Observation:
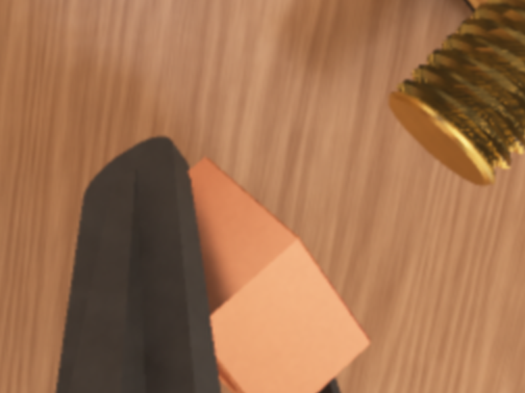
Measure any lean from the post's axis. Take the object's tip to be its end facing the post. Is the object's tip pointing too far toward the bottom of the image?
Yes
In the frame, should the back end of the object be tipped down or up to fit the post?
down
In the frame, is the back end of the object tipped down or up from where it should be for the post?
up
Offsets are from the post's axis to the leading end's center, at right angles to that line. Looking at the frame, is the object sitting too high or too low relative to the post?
Too high
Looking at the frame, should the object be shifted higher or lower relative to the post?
Lower
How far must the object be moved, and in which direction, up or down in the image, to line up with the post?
3.6 mm down
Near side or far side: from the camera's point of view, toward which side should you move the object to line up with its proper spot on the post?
Far side
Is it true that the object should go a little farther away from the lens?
Yes
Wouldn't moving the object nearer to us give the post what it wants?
No
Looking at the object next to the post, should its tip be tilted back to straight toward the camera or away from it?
Its tip should be tilted back toward the camera.
